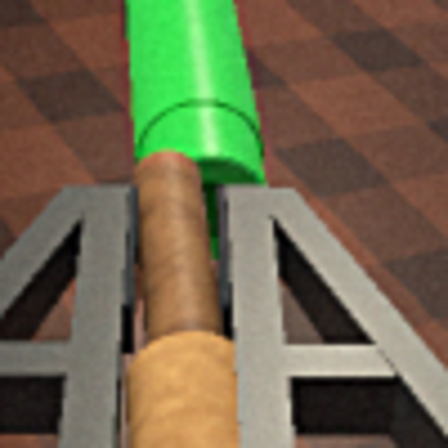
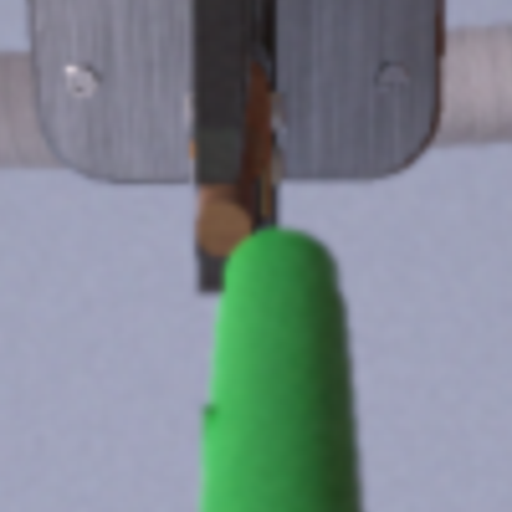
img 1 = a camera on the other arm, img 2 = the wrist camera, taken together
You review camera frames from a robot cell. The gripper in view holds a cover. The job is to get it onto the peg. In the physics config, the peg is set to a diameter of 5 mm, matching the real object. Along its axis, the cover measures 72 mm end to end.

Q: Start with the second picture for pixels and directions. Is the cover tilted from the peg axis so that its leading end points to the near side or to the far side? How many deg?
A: near side, 1°

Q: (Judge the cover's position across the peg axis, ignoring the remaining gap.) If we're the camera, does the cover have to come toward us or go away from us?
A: toward us

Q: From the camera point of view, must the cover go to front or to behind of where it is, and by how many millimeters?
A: To front, 3 mm

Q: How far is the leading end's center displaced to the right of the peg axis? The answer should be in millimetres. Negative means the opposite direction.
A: 5

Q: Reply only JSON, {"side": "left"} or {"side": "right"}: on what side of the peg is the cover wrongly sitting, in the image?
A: {"side": "right"}
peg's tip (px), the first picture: (166, 179)
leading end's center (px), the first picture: (206, 210)
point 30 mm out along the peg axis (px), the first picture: (147, 14)
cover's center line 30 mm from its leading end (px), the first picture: (185, 45)
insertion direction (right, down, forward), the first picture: [0.01, 0.54, -0.84]
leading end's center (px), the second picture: (282, 280)
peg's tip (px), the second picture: (223, 230)
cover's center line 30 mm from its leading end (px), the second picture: (282, 436)
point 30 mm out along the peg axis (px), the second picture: (212, 367)
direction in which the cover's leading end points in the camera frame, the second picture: [0.07, -0.55, 0.83]
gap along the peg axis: 4 mm
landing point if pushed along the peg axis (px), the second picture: (282, 265)
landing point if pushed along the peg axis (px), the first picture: (210, 236)

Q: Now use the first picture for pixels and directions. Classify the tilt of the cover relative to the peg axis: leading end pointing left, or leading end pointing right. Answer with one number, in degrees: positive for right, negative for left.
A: -1

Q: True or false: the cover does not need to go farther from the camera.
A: True

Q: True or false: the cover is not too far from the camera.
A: False
